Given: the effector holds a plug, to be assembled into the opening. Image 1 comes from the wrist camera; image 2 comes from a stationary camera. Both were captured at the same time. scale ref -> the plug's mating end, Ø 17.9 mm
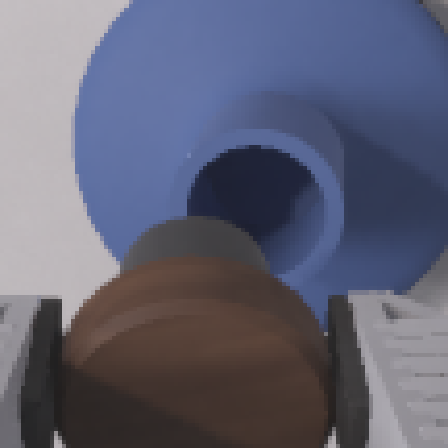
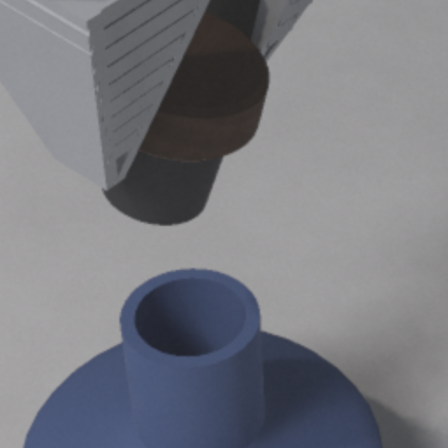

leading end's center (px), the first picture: (194, 280)
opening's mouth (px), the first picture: (255, 213)
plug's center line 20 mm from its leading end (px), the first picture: (194, 393)
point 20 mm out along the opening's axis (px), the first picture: (241, 264)
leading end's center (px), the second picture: (154, 189)
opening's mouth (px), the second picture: (190, 316)
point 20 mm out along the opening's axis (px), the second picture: (181, 223)
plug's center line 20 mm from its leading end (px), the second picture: (176, 79)
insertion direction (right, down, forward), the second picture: [-0.02, 0.66, 0.75]
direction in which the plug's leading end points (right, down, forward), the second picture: [-0.26, 0.65, 0.72]
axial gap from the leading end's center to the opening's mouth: 29.2 mm
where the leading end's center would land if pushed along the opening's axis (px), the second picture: (169, 329)
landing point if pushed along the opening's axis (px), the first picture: (224, 203)
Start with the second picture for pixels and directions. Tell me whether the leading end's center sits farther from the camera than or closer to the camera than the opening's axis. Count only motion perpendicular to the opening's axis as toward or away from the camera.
closer
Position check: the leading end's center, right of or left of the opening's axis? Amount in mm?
left, 3.5 mm
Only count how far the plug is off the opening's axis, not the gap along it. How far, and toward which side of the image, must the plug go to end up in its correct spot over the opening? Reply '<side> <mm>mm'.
right 3.5mm
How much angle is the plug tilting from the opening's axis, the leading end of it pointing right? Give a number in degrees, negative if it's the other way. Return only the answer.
-14
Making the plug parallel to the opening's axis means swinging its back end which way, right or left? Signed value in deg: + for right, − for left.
-14
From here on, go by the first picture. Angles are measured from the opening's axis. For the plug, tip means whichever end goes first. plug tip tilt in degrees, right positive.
-11
